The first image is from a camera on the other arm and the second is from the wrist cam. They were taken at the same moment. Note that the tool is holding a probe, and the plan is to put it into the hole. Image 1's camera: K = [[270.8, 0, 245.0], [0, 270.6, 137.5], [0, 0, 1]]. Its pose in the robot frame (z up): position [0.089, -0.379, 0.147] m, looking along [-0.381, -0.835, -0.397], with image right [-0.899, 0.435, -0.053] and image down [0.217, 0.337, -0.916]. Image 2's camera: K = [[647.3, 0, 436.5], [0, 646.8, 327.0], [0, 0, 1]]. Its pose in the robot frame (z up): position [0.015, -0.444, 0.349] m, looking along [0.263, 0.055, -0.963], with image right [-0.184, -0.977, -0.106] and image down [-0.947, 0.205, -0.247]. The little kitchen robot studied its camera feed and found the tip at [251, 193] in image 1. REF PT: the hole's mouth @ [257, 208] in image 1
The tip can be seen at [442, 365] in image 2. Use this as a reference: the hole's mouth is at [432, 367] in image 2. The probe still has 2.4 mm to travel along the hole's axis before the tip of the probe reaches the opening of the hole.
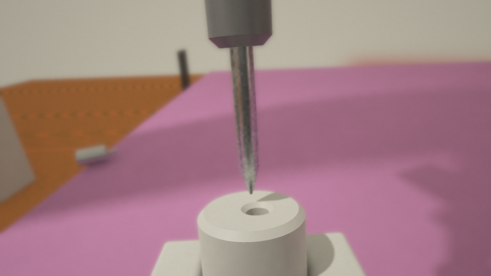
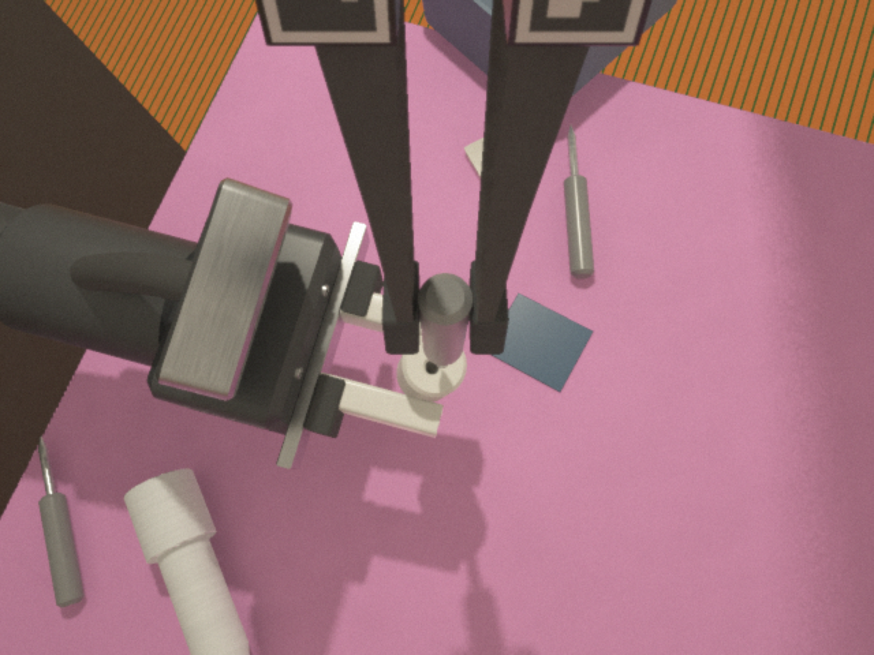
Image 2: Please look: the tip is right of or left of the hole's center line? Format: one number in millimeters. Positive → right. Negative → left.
3.4

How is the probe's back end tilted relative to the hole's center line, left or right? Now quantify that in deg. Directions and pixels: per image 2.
left, 8°

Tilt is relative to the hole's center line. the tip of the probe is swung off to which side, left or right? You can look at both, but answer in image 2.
right

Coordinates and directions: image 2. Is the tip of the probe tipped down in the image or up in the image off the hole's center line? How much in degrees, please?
down, 2°

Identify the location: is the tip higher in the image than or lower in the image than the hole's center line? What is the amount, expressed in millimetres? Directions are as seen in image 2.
higher, 0.4 mm
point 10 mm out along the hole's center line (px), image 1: [254, 166]
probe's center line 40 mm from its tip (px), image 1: [239, 15]
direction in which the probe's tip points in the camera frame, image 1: [0.07, 0.95, 0.30]
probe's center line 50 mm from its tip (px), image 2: [443, 336]
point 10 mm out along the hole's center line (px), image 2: [436, 363]
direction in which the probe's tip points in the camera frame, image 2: [0.00, 0.23, 0.97]
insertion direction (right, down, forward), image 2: [-0.14, 0.20, 0.97]
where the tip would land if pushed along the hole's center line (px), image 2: [441, 366]
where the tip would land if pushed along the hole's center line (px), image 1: [251, 203]

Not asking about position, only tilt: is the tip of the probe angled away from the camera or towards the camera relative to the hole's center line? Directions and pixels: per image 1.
away

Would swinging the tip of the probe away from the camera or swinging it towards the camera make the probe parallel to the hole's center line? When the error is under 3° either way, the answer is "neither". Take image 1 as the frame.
towards
